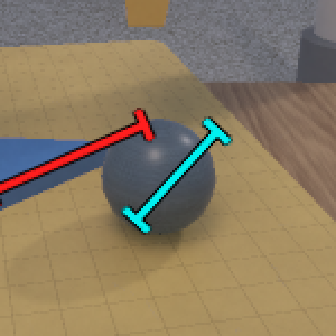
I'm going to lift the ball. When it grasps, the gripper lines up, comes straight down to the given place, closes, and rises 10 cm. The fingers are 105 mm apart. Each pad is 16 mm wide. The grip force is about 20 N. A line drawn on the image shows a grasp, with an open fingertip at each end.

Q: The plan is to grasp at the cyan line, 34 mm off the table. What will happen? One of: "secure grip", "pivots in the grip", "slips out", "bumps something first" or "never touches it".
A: secure grip
